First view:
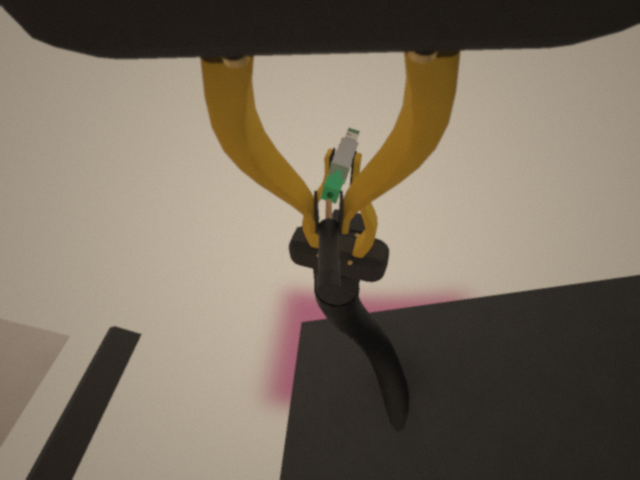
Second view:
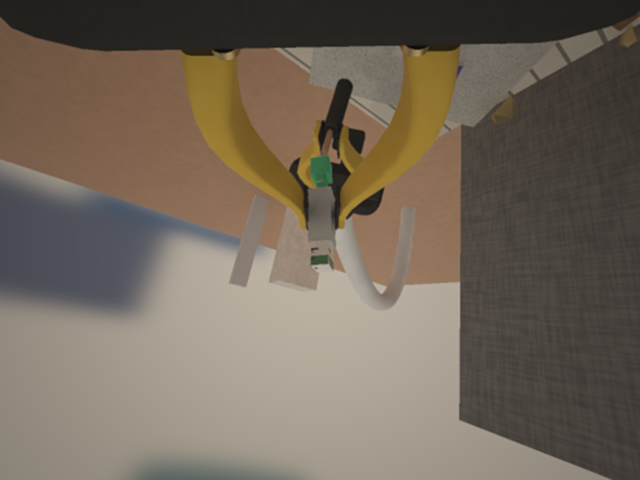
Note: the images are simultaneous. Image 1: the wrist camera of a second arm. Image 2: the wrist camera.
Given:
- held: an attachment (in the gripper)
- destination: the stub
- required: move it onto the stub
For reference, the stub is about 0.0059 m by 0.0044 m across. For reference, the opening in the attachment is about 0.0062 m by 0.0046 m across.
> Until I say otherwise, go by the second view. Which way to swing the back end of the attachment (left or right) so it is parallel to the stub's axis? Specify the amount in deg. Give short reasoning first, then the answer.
Leading end at (321, 162)
50 mm back along its center line: (322, 234)
If it were straight, that would be at (299, 232)
The difference has a component of 21.8 px right
At about 1.71 px/mm, that's 21.8 / 1.71 = 12.7 mm
Its back end leans asin(12.7 / 50) = 15° that way, so its leading end points left
Answer: left, 15°

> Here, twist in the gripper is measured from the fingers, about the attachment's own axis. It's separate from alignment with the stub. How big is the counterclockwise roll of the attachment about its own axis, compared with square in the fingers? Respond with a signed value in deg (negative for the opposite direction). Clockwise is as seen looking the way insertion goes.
+11

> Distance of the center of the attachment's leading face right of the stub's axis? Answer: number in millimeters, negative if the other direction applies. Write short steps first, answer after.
Leading end at (321, 162), stub at (324, 154)
Gap along the axis ≈ 10.2 mm
Pushed straight on, it lands at (325, 149)
Its miss has a component of 0.0 px right
Scale that way ≈ 1.5 px/mm
Offset = 0.0 / 1.5 = 0.0 mm
Answer: 0.0

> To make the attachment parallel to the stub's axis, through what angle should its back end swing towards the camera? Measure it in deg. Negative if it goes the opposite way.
-4

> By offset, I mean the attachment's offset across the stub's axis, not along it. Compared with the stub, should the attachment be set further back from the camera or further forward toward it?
Further back

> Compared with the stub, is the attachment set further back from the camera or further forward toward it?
Further forward

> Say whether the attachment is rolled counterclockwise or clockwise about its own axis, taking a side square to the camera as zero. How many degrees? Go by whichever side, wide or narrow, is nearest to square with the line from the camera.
counterclockwise, 11°

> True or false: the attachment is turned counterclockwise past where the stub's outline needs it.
True

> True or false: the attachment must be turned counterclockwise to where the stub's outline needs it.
False

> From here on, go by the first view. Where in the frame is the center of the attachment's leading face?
(329, 195)

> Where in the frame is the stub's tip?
(328, 201)

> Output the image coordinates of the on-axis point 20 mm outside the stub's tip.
(328, 180)

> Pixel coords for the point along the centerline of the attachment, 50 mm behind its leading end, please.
(346, 152)

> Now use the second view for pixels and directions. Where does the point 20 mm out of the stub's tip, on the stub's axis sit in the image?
(316, 178)

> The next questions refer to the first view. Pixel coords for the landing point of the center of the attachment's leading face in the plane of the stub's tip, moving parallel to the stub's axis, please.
(330, 206)
